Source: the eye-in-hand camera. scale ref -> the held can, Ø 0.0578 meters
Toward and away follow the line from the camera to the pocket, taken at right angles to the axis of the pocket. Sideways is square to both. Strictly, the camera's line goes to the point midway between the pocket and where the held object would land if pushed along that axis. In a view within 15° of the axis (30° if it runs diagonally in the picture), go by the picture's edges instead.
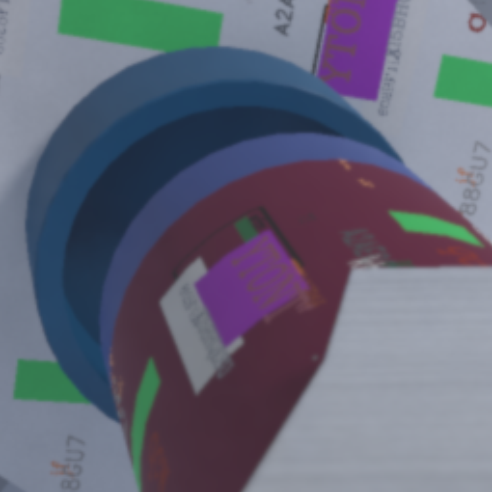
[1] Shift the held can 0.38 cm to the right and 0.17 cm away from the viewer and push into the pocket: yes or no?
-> No. That move goes the wrong way. Shift the held can 0.38 cm to the left and 0.17 cm away from the viewer. Then guide it straight in.
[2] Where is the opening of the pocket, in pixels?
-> [242, 276]
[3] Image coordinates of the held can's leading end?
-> [291, 313]
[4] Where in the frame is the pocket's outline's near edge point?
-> [156, 128]
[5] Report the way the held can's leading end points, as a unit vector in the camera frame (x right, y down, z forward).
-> [-0.34, -0.40, 0.85]
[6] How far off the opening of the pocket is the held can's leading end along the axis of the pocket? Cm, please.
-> 2.51 cm
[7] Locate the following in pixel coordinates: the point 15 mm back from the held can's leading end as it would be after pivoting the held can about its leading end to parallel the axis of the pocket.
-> [314, 353]
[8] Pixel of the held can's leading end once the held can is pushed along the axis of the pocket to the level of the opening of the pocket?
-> [257, 257]
